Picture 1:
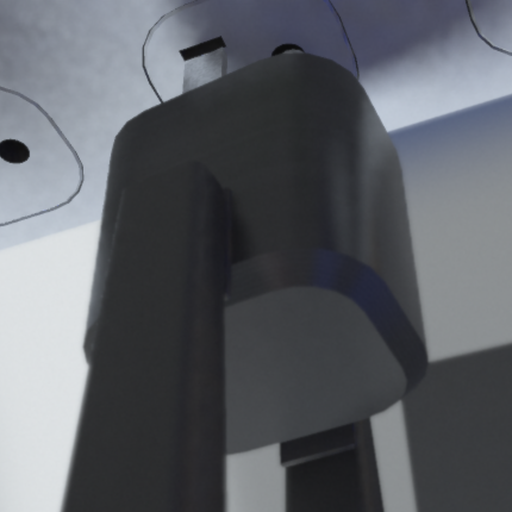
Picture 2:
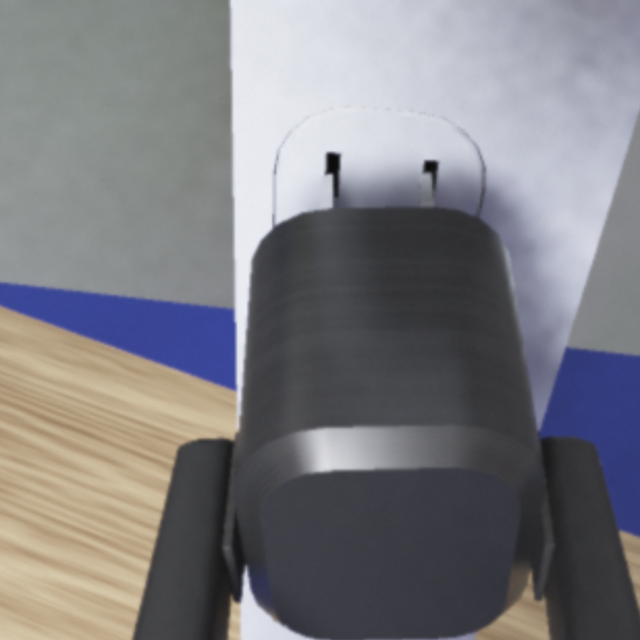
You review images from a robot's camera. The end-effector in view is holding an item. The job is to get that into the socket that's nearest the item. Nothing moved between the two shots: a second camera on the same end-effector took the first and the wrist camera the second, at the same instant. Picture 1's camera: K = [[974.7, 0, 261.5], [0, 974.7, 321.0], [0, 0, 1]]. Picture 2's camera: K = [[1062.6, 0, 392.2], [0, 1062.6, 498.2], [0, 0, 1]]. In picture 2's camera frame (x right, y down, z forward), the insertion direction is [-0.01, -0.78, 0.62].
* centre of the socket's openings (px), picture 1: (251, 70)
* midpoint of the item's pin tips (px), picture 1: (257, 76)
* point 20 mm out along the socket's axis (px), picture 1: (252, 161)
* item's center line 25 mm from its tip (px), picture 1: (257, 192)
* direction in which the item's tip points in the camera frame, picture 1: [0.00, -0.77, 0.64]
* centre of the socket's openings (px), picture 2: (376, 211)
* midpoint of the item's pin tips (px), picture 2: (376, 225)
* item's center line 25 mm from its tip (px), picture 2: (381, 354)
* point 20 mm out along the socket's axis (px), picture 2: (377, 310)
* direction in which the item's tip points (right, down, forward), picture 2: [-0.04, -0.78, 0.62]
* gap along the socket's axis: 1.9 mm
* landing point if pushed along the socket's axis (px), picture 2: (376, 216)
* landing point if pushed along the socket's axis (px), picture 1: (257, 69)

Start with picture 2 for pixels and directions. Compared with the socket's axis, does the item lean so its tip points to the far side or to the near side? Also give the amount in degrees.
0°

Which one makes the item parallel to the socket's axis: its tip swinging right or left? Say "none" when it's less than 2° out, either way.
none

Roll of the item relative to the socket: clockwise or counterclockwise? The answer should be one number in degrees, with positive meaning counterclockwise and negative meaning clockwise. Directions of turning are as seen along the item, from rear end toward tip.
5

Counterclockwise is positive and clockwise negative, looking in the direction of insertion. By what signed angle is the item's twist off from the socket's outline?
+5°

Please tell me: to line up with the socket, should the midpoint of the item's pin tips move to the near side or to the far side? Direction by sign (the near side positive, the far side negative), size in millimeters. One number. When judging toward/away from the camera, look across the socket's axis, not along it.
0.9

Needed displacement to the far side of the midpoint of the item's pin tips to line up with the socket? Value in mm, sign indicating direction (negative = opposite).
-0.9

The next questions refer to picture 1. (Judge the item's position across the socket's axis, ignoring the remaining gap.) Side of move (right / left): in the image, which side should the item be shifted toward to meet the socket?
Left
